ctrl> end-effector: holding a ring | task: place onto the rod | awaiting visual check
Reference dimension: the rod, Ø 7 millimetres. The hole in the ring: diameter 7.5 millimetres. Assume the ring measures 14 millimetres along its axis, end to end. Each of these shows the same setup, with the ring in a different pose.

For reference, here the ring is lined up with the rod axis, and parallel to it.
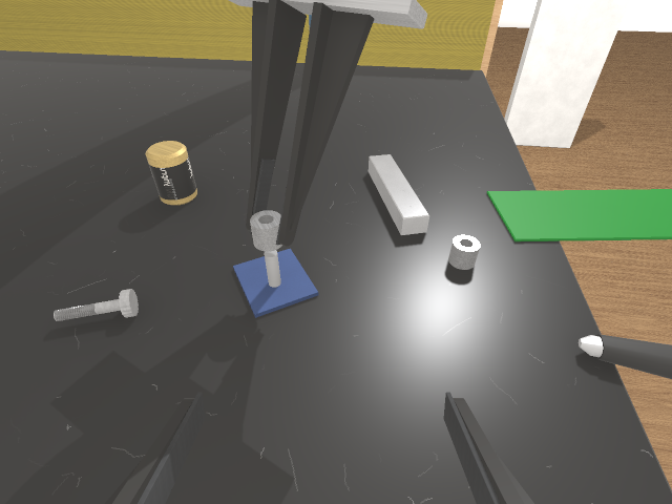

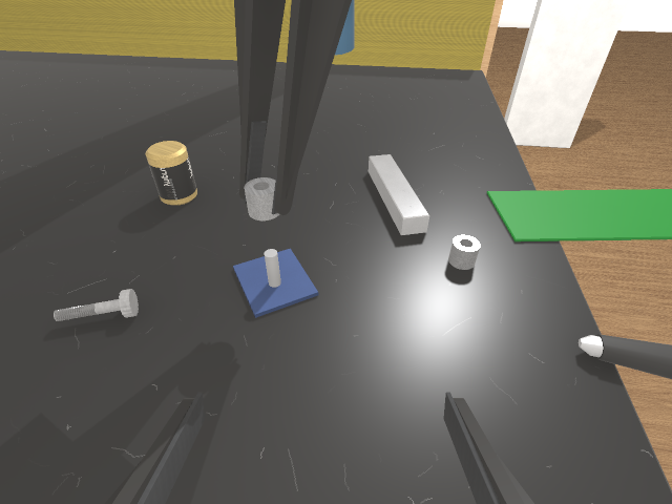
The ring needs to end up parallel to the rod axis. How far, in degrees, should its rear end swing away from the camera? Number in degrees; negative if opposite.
0

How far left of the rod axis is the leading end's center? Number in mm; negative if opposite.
0.0
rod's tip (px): (270, 253)
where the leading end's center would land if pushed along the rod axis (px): (270, 253)

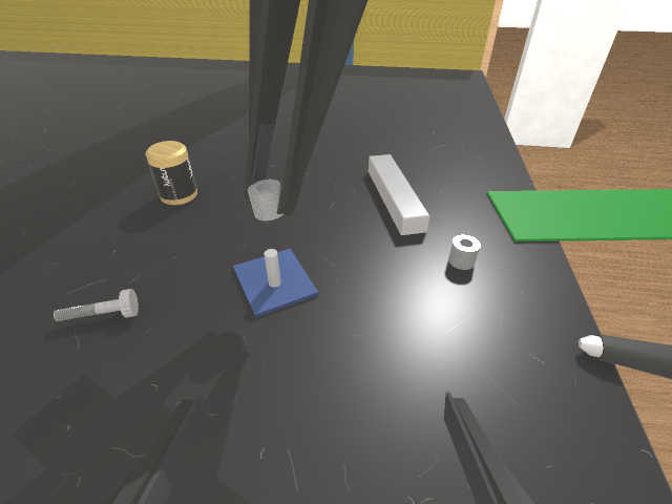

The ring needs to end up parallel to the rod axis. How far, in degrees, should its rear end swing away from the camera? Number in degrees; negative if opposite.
-6

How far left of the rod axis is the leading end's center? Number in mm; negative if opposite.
-2.6
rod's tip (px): (270, 253)
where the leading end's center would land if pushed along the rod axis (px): (275, 249)
